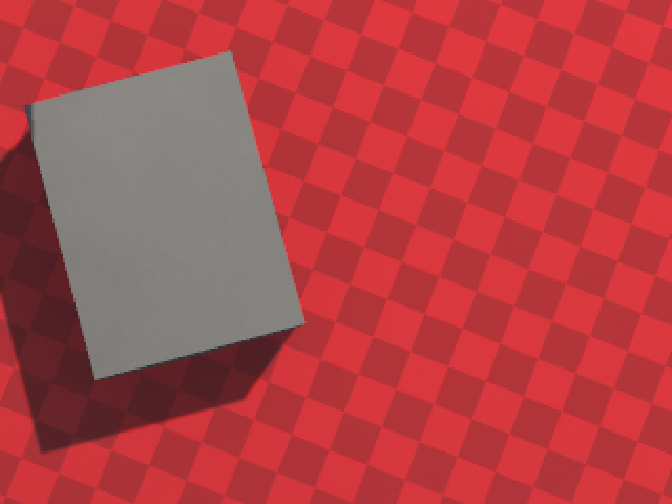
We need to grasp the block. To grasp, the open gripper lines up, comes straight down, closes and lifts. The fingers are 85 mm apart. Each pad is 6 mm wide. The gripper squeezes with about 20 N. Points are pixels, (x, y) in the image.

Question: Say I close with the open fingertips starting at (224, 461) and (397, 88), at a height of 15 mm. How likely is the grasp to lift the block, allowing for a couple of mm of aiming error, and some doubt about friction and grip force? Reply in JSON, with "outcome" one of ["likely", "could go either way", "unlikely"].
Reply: {"outcome": "unlikely"}
